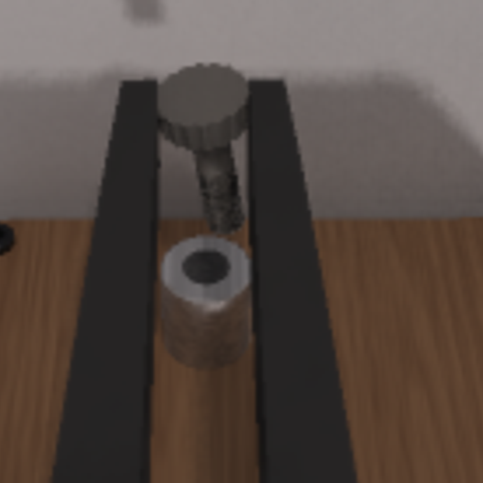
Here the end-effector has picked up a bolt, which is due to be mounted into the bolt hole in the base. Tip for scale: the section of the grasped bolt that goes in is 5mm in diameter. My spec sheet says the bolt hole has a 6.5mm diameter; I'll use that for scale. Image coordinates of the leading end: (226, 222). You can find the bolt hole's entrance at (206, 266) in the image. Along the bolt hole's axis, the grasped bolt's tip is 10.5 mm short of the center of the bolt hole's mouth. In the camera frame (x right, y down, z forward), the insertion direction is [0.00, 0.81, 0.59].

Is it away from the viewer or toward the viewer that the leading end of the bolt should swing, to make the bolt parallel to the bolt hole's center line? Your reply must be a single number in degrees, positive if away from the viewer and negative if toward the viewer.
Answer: -1
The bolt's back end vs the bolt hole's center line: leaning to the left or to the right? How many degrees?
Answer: Left, 8°
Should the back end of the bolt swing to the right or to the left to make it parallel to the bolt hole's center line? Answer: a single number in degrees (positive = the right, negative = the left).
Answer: 8
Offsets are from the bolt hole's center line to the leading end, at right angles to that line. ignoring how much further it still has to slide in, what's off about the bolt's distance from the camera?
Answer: it's too close
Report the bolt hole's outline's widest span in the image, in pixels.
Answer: 48 px
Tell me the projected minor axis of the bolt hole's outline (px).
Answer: 35 px
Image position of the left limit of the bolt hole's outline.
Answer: (182, 266)
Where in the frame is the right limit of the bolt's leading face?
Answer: (245, 220)
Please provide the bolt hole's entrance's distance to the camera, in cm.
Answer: 19.0 cm
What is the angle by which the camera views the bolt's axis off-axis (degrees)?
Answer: 45°
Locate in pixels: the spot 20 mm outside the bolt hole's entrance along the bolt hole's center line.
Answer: (206, 156)
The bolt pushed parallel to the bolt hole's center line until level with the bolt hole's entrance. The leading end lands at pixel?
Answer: (226, 279)
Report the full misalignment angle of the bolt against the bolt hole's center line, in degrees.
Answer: 8°
